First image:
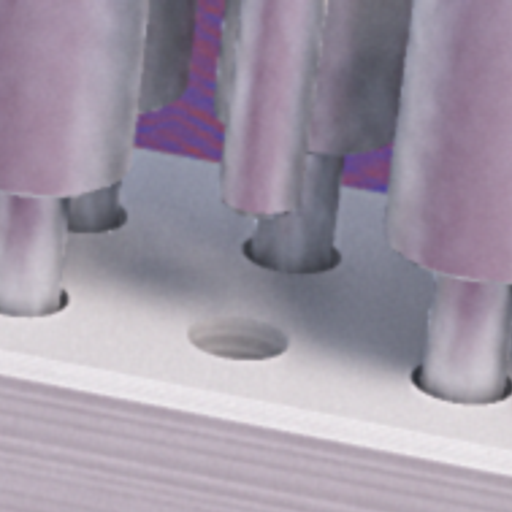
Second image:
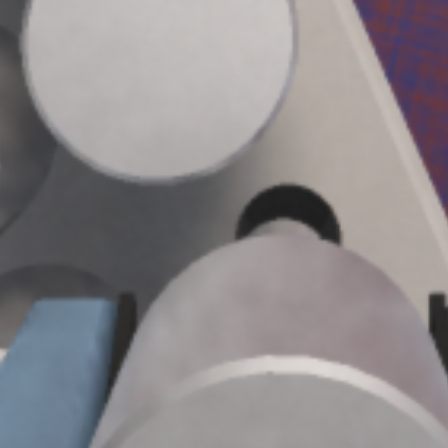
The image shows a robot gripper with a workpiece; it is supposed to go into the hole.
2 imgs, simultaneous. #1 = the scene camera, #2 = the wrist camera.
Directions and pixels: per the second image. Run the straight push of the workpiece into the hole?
Yes. It's lined up and straight, so push it straight in.
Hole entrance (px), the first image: (238, 338)
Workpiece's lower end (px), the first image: (258, 206)
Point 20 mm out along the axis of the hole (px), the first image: (260, 153)
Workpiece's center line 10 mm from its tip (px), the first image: (270, 112)
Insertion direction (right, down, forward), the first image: [-0.04, 0.87, 0.50]
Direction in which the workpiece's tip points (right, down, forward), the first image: [-0.04, 0.87, 0.50]
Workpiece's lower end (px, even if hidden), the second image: (283, 267)
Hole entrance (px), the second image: (288, 240)
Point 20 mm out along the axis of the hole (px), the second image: (289, 282)
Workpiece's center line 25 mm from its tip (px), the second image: (283, 333)
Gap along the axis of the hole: 14.2 mm
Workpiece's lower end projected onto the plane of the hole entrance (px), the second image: (283, 239)
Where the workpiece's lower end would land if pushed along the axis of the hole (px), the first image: (241, 337)
